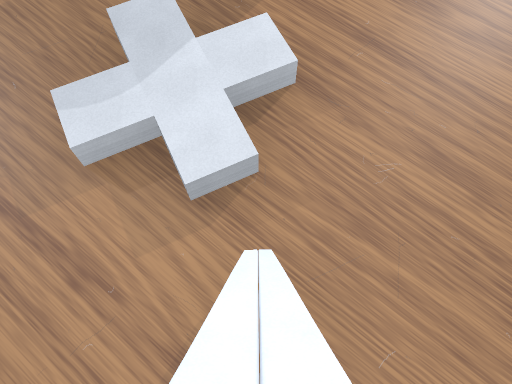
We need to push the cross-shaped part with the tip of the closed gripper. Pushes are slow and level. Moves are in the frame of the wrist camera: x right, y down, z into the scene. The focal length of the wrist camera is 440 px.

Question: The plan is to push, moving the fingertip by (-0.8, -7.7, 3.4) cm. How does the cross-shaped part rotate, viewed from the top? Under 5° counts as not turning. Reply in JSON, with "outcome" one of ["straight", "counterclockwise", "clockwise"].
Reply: {"outcome": "counterclockwise"}

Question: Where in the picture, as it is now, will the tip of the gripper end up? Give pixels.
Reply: (239, 70)

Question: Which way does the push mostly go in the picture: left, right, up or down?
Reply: up

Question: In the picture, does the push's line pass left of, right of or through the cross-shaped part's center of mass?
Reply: Right of it

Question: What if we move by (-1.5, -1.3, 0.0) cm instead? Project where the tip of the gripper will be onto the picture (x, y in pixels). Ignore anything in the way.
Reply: (216, 223)

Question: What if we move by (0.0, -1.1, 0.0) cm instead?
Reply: (258, 231)
